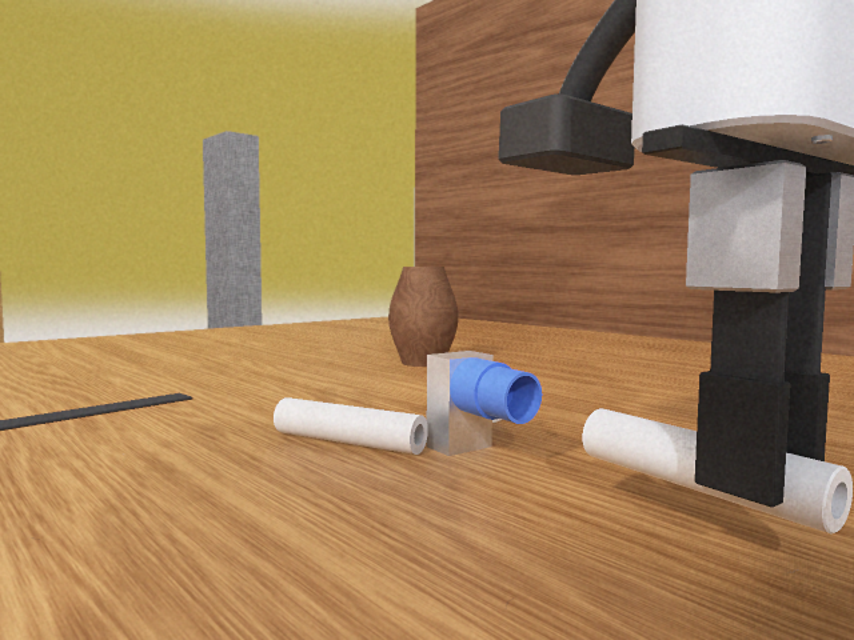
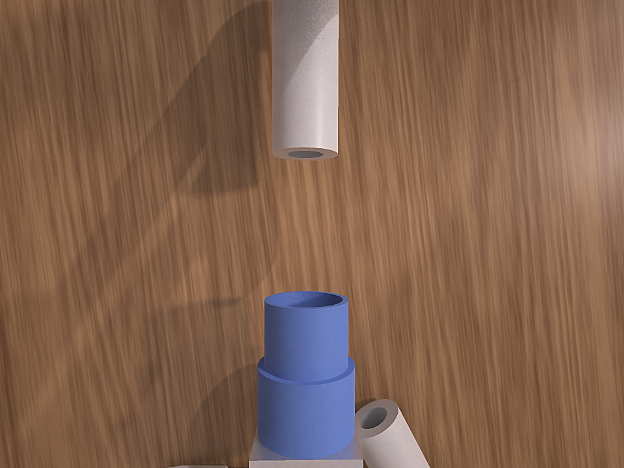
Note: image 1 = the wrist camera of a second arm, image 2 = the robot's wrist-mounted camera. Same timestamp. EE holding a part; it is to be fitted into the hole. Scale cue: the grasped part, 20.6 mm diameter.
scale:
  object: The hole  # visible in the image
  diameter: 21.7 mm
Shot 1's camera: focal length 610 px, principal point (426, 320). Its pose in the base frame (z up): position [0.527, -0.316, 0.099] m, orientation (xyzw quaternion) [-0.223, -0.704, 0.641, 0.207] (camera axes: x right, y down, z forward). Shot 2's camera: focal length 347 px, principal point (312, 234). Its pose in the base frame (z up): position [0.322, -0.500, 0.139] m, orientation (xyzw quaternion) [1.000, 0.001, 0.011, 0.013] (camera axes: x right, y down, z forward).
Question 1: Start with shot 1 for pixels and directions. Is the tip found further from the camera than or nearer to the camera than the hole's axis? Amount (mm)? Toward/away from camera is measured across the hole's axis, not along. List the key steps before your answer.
Shot 1: tip at (598, 432), hole at (523, 398)
Shot 2: tip at (305, 154), hole at (306, 298)
Let g be the gap along the axis, d the offset away from shot 1's camera, and s the offset downward in shot 1
s ≈ 6.2 mm
In shot 1 it looks 33.5 mm out along the axis: 0.72 g + 0.69 d - 0.01 s = 33.5
In shot 2 it looks -0.5 mm across the axis (right is positive): -0.95 d + 0.31 s = -0.5
Solving: g = 44.2 mm, d = 2.5 mm
=> 2.5 mm further
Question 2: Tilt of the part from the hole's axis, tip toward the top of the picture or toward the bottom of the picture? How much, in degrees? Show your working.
Tip at (598, 432)
50 mm back along its center line: (713, 465)
If it were straight, that would be at (713, 465)
The difference has a component of 0.0 px toward the top of the picture
At about 2.85 px/mm, that's 0.0 / 2.85 = 0.0 mm
Its back end leans asin(0.0 / 50) = 0° that way
=> 0°
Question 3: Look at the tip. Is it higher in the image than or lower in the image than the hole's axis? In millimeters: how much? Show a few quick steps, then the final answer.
Tip at (598, 432), hole at (523, 398)
Gap along the axis ≈ 44.2 mm
Pushed straight in, it lands at (524, 411)
Its miss has a component of 13.1 px toward the bottom of the picture
Scale that way ≈ 2.1 px/mm
Offset = 13.1 / 2.1 = 6.2 mm
=> 6.2 mm lower
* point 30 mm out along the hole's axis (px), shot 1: (572, 410)
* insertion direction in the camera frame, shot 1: [-0.58, -0.08, 0.81]
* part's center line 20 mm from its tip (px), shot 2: (305, 90)
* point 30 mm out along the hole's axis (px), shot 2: (306, 198)
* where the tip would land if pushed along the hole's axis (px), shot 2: (304, 294)
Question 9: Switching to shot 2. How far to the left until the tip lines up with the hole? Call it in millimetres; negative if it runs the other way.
-0.5
